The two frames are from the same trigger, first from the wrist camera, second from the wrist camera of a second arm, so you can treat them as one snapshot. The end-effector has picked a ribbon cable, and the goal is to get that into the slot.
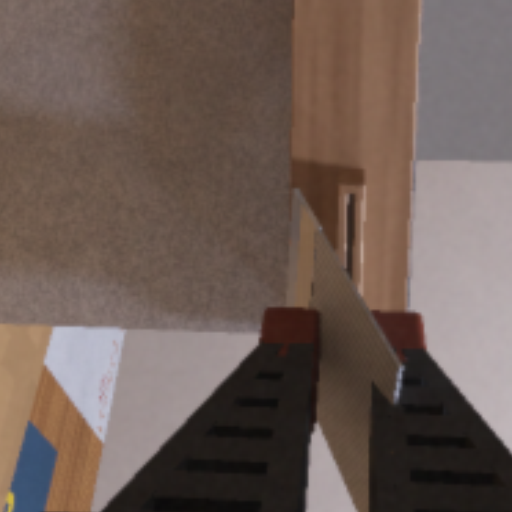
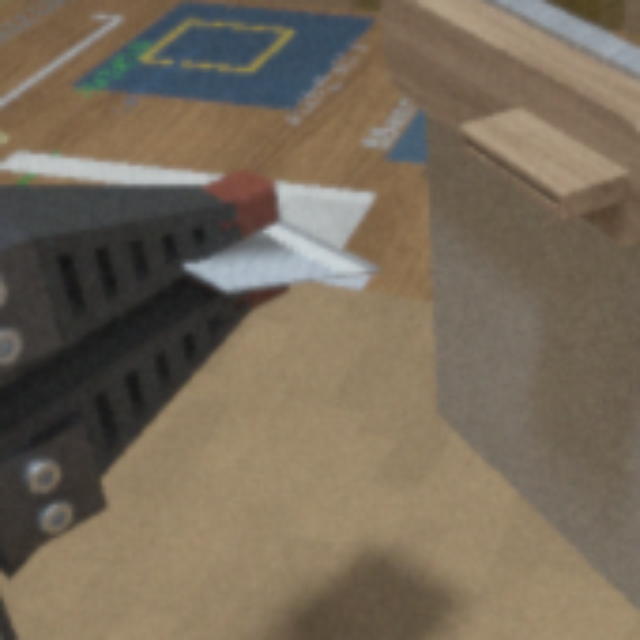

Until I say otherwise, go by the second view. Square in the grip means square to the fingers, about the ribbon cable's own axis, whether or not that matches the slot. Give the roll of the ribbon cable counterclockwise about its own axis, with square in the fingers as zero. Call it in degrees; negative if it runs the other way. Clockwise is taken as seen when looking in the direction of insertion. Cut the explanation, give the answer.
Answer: -3.8
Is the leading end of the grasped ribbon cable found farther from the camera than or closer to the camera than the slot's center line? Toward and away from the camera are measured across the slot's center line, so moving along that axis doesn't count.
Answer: farther
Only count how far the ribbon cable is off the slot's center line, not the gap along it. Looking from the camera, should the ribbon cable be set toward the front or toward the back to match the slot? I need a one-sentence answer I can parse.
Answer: It should be set toward the front.
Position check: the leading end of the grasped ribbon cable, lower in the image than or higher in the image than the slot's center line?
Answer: lower
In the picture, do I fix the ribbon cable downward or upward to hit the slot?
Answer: Fix it upward in the picture.
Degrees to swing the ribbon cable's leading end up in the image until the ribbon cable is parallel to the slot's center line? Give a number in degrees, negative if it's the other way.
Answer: 8.4
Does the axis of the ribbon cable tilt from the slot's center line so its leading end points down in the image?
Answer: yes
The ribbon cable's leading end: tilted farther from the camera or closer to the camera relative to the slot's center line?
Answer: farther
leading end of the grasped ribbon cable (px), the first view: (290, 272)
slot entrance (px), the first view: (348, 270)
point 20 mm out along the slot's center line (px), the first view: (348, 308)
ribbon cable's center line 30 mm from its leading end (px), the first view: (364, 420)
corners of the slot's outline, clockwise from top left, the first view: (347, 194), (354, 194), (349, 342), (343, 342)
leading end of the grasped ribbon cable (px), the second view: (321, 240)
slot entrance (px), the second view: (508, 170)
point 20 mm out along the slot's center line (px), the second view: (415, 199)
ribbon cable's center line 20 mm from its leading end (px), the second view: (240, 247)
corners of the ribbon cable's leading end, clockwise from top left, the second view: (267, 211), (380, 268), (379, 272), (266, 215)
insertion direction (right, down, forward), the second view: [0.83, -0.34, 0.45]
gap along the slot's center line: 33.8 mm
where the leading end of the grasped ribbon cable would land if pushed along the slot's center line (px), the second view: (477, 191)
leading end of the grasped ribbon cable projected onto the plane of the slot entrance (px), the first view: (303, 214)
